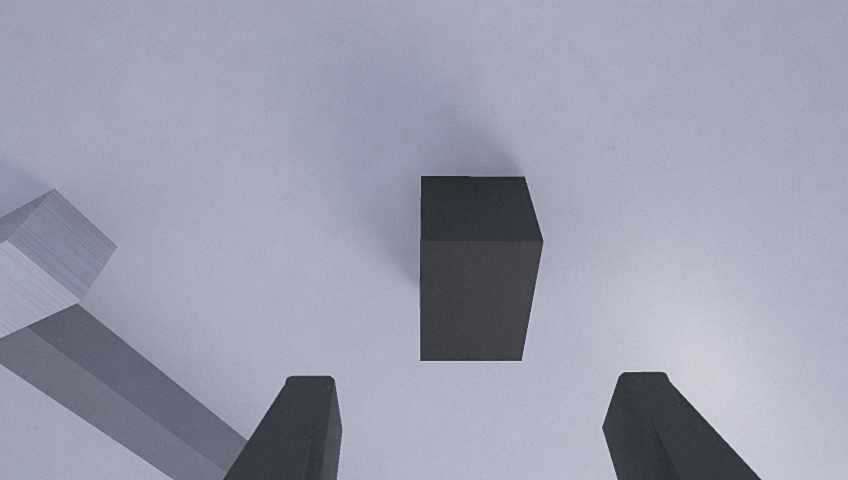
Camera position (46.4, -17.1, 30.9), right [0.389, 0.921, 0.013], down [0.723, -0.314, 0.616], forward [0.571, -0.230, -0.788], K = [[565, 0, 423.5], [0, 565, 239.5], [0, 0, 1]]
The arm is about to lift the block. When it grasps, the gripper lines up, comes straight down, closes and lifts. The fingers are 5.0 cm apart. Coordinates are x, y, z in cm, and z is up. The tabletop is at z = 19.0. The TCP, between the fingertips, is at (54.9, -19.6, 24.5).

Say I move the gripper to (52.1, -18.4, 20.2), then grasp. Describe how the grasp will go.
The fingers miss it, and close on air.
